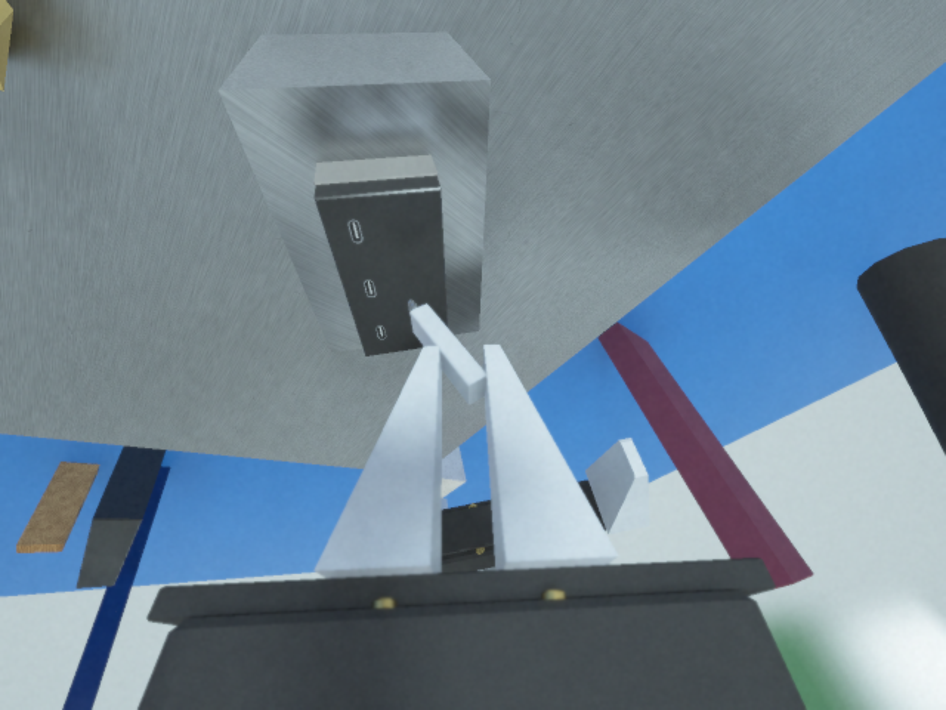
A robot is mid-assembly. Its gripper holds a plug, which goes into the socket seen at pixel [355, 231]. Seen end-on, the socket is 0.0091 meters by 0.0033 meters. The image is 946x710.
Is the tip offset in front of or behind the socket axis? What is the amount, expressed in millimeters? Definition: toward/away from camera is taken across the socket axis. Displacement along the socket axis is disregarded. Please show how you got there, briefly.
Tip at [411, 307], socket at [355, 231]
Gap along the axis ≈ 24.8 mm
Pushed straight in, it lands at [405, 269]
Its miss has a component of 39.5 px away from the viewer
Scale that way ≈ 2.12 px/mm
Offset = 39.5 / 2.12 = 18.6 mm
So: behind, 18.6 mm
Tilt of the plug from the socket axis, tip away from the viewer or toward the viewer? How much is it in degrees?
0°
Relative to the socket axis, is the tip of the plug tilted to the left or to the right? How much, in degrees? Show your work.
Tip at [411, 307]
30 mm back along its center line: [451, 357]
If it were straight, that would be at [420, 365]
The difference has a component of 32.0 px to the right
At about 2.87 px/mm, that's 32.0 / 2.87 = 11.1 mm
Its back end leans asin(11.1 / 30) = 22° that way, so its tip points to the left
So: left, 22°
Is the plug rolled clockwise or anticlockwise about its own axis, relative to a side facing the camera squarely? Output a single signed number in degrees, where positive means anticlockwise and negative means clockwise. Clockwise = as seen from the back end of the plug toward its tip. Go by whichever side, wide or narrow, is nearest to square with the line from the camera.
-21
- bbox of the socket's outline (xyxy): [349, 220, 361, 242]
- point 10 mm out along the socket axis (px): [356, 246]
